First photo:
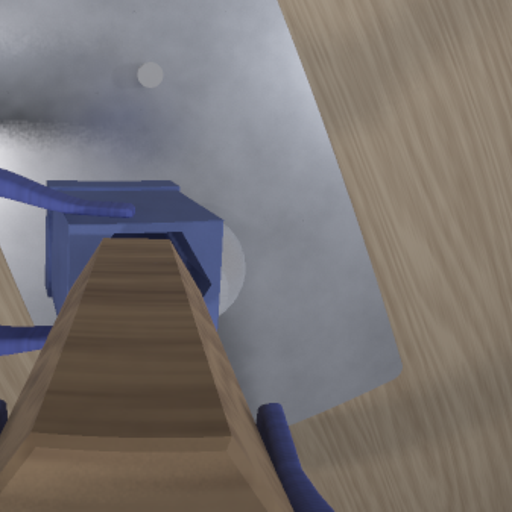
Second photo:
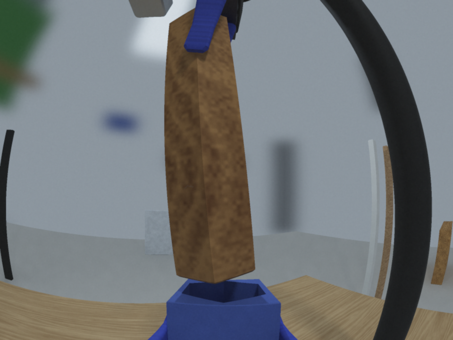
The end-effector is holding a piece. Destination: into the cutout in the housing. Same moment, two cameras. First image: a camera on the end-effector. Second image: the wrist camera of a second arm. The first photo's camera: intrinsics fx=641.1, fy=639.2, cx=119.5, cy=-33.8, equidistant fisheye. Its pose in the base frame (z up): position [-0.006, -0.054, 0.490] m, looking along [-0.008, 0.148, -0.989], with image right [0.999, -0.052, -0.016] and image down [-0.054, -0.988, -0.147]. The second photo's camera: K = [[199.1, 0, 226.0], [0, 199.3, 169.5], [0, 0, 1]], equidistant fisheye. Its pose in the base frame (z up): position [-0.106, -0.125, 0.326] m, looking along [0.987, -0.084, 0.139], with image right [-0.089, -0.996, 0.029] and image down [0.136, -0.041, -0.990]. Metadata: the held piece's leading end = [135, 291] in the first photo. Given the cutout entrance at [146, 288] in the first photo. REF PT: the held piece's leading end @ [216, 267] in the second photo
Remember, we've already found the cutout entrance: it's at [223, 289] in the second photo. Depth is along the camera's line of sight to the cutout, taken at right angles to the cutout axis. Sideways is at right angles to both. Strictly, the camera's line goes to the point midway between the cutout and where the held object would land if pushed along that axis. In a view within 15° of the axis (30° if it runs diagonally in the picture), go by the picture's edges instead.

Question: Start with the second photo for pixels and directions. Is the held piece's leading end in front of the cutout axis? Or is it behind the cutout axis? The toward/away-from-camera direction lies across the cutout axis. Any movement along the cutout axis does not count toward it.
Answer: in front
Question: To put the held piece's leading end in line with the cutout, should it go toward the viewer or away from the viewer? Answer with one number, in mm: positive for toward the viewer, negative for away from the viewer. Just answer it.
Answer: -6.7
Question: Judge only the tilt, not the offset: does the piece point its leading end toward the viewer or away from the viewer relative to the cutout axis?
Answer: away
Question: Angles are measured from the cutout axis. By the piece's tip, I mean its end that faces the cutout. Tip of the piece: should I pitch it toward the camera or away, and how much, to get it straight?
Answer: Toward, 12°
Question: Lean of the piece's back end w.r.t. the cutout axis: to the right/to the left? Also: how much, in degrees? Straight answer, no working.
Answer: left, 6°
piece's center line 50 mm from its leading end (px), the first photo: [134, 337]
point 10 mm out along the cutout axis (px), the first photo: [152, 297]
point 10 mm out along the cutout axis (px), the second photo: [223, 272]
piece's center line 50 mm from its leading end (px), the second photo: [206, 168]
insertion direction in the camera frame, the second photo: [-0.01, 0.94, -0.33]
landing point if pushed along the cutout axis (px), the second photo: [216, 292]
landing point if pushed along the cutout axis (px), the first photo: [127, 279]
